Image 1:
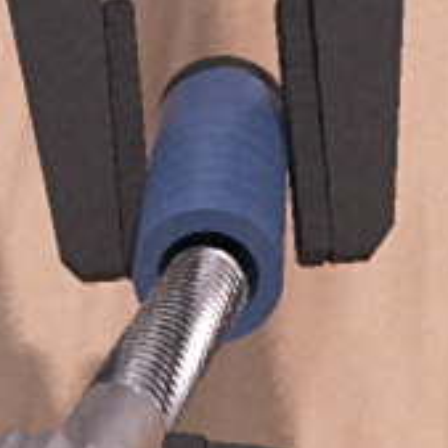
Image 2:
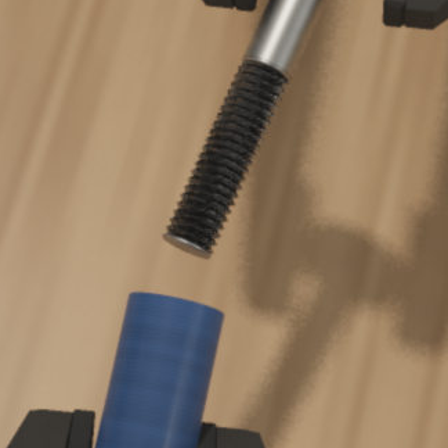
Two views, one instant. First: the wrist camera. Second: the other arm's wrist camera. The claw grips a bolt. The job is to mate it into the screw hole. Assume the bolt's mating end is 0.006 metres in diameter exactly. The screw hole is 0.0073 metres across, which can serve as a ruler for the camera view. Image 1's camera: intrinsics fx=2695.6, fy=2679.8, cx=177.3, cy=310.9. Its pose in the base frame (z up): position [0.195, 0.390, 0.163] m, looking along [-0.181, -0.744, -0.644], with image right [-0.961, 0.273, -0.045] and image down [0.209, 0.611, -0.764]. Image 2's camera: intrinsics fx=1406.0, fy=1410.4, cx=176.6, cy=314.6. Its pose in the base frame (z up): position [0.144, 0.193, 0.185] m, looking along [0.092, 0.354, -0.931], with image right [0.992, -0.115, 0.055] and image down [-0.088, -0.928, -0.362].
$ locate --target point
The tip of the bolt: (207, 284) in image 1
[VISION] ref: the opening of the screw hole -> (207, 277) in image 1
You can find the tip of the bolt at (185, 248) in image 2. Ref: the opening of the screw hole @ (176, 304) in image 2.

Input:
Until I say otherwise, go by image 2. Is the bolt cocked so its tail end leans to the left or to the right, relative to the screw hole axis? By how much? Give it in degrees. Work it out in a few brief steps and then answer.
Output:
Leading end at (185, 248)
20 mm back along its center line: (260, 82)
If it were straight, that would be at (224, 72)
The difference has a component of 37.5 px to the right
At about 9.14 px/mm, that's 37.5 / 9.14 = 4.1 mm
Its tail end leans asin(4.1 / 20) = 12° that way, so its leading end points to the left
Final answer: right, 12°
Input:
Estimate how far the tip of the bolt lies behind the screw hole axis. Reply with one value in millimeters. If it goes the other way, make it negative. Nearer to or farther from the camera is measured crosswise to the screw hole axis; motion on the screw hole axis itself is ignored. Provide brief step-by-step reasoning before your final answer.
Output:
Image 2: leading end at (185, 248), screw hole at (176, 304)
Image 1: leading end at (207, 284), screw hole at (207, 277)
Let g be the gap along the axis, d the offset away from image 2's camera, and s the offset to the right in image 2
s ≈ -0.3 mm
In image 2 it looks 6.1 mm out along the axis: 0.99 g - 0.15 d = 6.1
In image 1 it looks 0.5 mm out along the axis: 0.44 g + 0.89 d + 0.13 s = 0.5
Solving: g = 5.8 mm, d = -2.3 mm
Final answer: -2.3
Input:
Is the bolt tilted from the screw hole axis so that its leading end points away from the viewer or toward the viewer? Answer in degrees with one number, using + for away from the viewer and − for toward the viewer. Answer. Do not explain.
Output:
3
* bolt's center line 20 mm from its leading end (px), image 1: (125, 414)
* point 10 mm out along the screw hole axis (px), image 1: (201, 342)
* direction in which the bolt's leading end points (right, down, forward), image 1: [0.26, -0.41, 0.87]
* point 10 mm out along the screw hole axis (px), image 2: (195, 216)
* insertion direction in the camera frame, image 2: [-0.21, 0.97, -0.14]
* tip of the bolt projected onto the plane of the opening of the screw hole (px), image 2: (174, 301)
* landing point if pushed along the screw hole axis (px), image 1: (210, 247)
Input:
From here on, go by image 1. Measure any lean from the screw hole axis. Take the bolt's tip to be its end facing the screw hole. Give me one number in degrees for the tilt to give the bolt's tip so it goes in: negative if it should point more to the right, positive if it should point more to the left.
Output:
+12°
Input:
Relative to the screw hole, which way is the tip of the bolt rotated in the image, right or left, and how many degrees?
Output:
Right, 12 degrees
